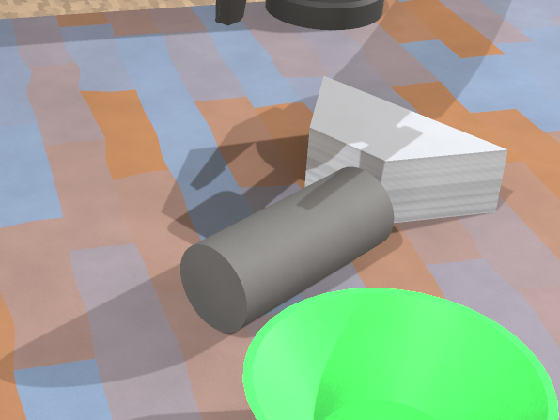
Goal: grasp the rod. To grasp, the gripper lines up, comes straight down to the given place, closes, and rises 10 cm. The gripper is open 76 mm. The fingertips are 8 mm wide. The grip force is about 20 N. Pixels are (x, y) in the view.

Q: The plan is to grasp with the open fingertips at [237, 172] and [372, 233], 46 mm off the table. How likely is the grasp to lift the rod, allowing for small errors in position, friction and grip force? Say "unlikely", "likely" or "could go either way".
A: unlikely
